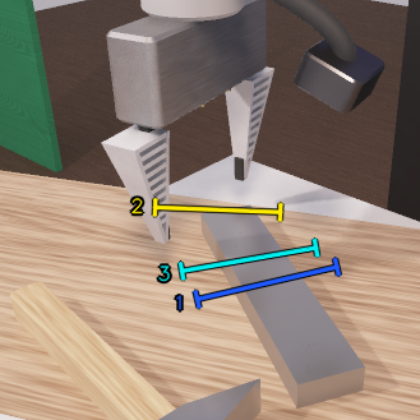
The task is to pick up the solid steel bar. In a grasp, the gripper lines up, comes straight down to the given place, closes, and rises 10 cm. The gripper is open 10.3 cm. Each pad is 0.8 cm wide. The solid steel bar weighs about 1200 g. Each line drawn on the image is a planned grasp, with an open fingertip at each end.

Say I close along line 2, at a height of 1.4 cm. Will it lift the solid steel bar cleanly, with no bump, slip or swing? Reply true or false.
false
